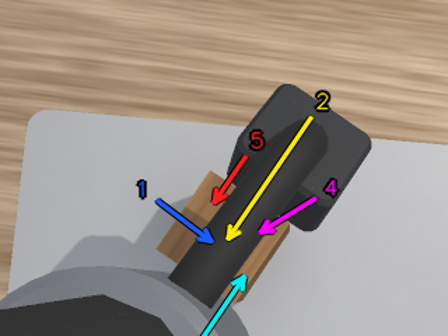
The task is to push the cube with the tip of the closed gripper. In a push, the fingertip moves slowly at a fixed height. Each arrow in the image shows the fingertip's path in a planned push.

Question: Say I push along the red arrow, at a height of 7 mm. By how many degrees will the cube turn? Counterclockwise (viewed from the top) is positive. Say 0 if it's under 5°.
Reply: 16
